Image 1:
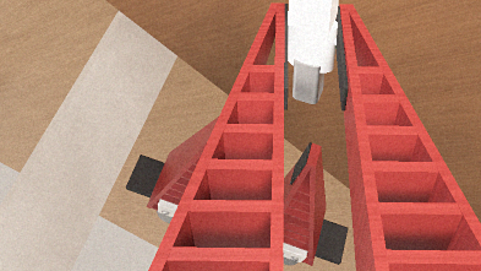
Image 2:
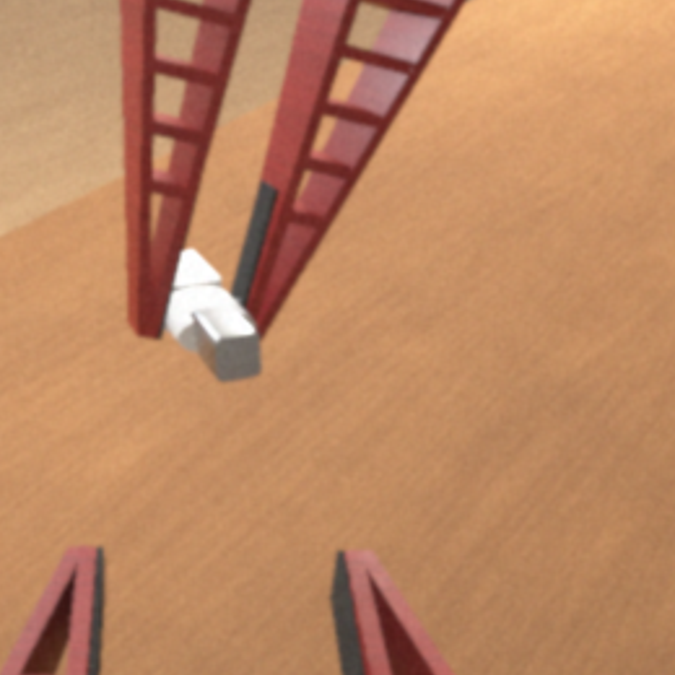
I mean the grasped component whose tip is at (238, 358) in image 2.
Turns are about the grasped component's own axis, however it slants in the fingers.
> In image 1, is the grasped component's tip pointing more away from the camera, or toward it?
away
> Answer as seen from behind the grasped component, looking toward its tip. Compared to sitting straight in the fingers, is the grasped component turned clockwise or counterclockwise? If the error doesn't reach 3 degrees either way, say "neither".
clockwise
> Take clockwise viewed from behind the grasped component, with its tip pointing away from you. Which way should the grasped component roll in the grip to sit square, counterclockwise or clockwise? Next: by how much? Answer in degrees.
counterclockwise, 20 degrees
